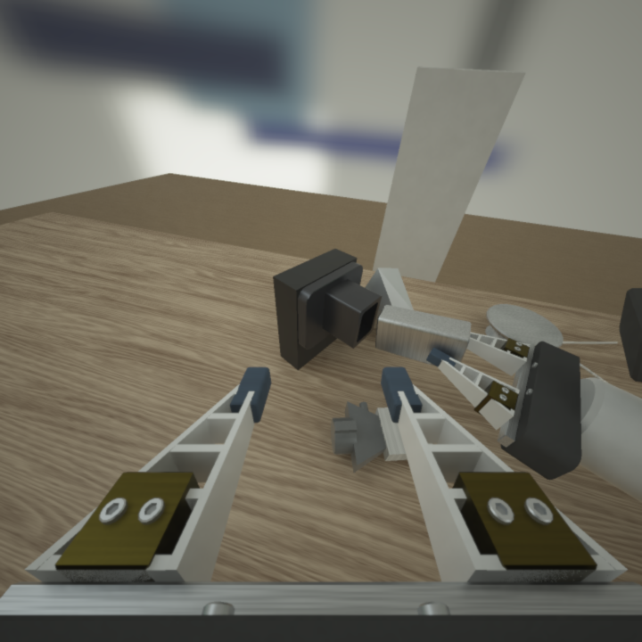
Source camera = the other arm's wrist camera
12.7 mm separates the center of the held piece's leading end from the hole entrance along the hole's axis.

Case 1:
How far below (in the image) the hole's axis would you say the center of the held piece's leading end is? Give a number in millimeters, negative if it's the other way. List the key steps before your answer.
Tip at (380, 326), hole at (367, 322)
Gap along the axis ≈ 12.7 mm
Pushed straight in, it lands at (369, 320)
Its miss has a component of 3.1 px up in the image
Scale that way ≈ 0.97 px/mm
Offset = 3.1 / 0.97 = 3.2 mm
So: -3.2

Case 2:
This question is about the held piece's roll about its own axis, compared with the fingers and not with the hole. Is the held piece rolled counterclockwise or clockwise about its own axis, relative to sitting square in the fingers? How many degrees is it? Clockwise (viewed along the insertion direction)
3° counterclockwise

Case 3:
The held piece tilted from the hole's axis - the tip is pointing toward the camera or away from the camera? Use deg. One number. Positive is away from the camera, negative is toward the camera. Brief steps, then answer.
If it were straight, the held piece would be seen about 75° from end-on
It's seen about 78° from end-on
Its back end leans 78 - 75 = 3° away from the camera, so its tip points toward the camera
So: -3

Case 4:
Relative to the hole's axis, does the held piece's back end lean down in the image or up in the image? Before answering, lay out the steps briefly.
Tip at (380, 326)
50 mm back along its center line: (432, 339)
If it were straight, that would be at (426, 353)
The difference has a component of 14.6 px up in the image
At about 1.09 px/mm, that's 14.6 / 1.09 = 13.4 mm
Its back end leans asin(13.4 / 50) = 16° that way, so its tip points down in the image
So: Up

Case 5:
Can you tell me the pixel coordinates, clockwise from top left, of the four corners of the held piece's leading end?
(385, 304), (382, 333), (375, 348), (377, 318)

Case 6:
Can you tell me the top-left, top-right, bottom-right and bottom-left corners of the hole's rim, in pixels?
(362, 313), (378, 300), (370, 330), (355, 344)

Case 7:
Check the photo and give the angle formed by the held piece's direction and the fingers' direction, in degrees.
16

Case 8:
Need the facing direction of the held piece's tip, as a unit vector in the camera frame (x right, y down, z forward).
[-0.88, -0.23, 0.42]
